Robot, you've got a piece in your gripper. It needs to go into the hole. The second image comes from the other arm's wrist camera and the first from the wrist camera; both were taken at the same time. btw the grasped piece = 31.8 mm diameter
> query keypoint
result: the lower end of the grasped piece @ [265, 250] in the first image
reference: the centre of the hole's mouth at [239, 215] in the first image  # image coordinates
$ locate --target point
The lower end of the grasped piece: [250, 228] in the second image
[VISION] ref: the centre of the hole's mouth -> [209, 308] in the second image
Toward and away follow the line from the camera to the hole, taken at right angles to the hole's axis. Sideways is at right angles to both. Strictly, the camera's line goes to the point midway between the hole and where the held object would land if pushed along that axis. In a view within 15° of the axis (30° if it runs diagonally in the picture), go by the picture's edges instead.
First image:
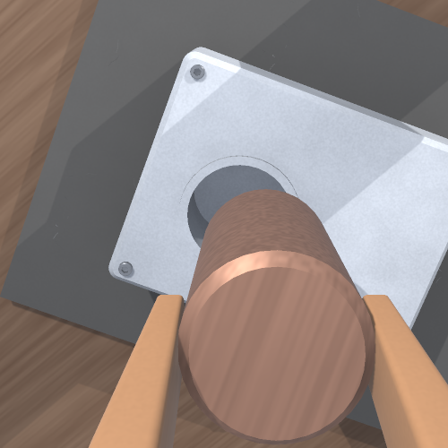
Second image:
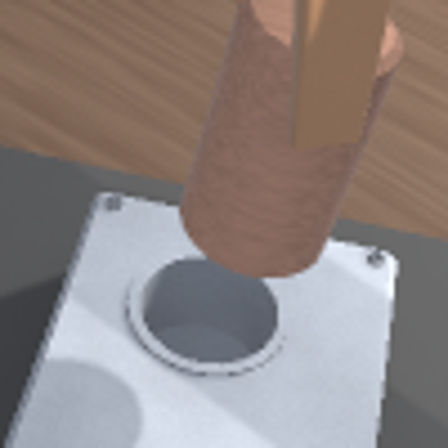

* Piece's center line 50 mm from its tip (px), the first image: [275, 340]
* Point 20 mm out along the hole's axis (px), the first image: [239, 240]
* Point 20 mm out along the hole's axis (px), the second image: [222, 248]
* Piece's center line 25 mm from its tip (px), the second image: [283, 138]
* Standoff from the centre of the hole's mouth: 33 mm
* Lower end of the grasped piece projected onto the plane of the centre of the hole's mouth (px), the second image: [227, 329]
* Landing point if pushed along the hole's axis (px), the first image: [260, 207]

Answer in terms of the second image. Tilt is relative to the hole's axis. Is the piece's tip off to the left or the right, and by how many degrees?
The left, 6°

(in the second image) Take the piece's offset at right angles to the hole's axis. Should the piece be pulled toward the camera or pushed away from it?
pushed

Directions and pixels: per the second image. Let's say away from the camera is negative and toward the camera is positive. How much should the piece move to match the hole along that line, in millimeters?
-5 mm

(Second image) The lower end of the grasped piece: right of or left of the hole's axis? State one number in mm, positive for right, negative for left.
5

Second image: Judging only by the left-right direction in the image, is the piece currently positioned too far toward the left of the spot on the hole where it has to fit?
No

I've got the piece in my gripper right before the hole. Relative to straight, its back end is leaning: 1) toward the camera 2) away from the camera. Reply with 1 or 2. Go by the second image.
2

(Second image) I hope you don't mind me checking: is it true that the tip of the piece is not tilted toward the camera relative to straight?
No
